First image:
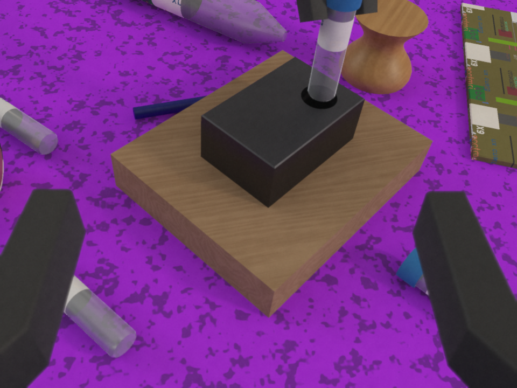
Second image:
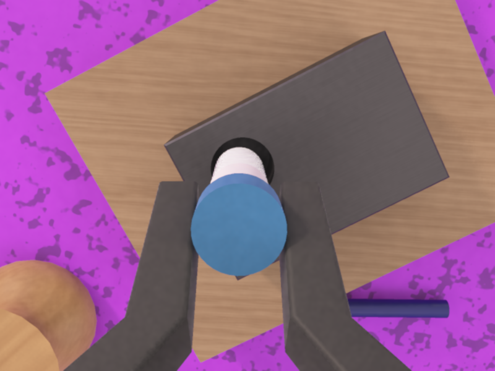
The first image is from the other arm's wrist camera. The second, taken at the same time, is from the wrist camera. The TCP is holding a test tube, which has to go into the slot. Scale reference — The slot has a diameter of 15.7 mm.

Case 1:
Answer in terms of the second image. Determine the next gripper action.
It's lined up and straight, so slide it straight in.
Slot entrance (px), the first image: (319, 96)
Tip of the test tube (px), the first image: (321, 93)
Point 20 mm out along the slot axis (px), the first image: (327, 57)
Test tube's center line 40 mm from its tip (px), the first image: (340, 8)
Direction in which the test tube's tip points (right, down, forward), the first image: [-0.09, 0.64, 0.76]
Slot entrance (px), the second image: (242, 169)
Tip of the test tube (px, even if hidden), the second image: (239, 171)
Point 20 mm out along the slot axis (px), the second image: (243, 184)
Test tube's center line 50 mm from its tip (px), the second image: (239, 227)
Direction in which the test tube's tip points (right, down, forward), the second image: [-0.01, -0.20, 0.98]
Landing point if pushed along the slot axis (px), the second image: (239, 169)
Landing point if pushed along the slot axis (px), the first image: (320, 96)
